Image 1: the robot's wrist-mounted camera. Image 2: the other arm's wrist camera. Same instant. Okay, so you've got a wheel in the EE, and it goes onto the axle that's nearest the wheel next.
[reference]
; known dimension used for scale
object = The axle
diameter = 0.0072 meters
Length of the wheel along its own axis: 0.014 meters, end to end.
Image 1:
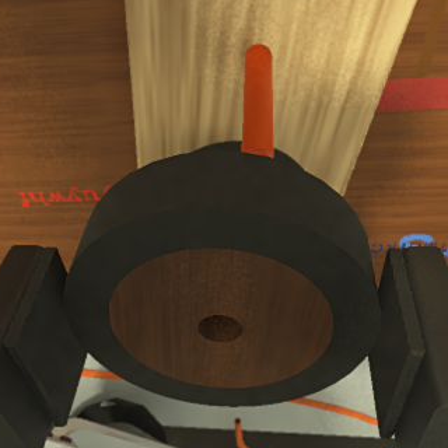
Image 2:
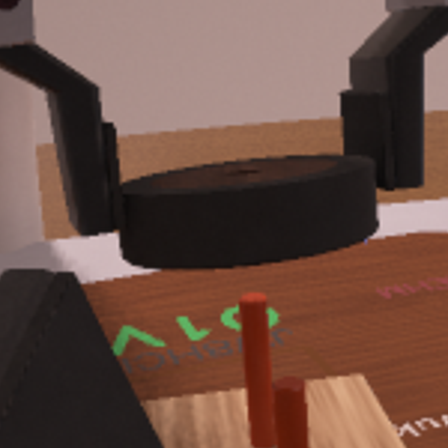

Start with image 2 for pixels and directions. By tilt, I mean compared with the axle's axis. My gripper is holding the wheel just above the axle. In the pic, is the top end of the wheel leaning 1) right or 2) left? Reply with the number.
2
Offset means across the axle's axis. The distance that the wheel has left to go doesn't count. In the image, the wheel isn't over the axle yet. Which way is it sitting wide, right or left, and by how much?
Left, 5.9 mm
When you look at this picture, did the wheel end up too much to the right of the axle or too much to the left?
left
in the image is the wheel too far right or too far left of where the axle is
too far left
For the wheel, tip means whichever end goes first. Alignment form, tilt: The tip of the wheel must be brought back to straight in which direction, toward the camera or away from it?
The tip must be brought back 7° away from the camera.
